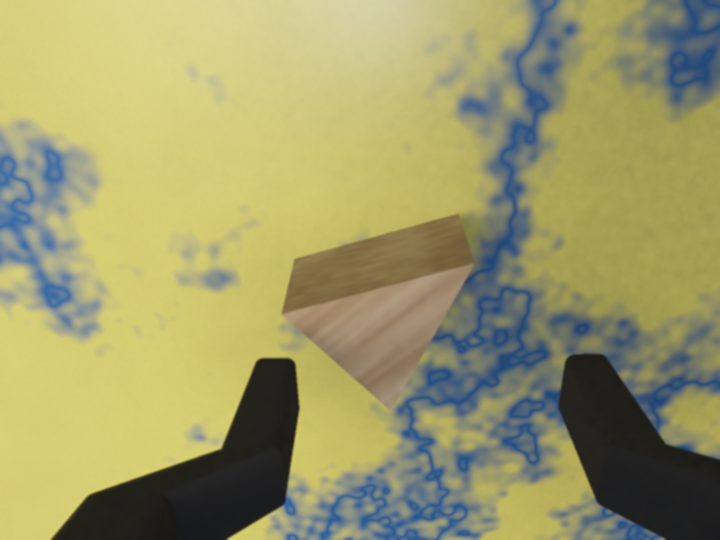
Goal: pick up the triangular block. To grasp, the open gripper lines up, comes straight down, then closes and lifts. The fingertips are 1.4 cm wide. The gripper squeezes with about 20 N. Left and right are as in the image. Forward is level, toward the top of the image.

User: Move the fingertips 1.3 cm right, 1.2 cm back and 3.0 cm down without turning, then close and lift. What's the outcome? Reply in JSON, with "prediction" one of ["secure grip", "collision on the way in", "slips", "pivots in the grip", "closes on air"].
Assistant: {"prediction": "collision on the way in"}

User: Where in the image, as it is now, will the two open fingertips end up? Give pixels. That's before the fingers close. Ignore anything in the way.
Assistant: (366, 348) and (575, 345)
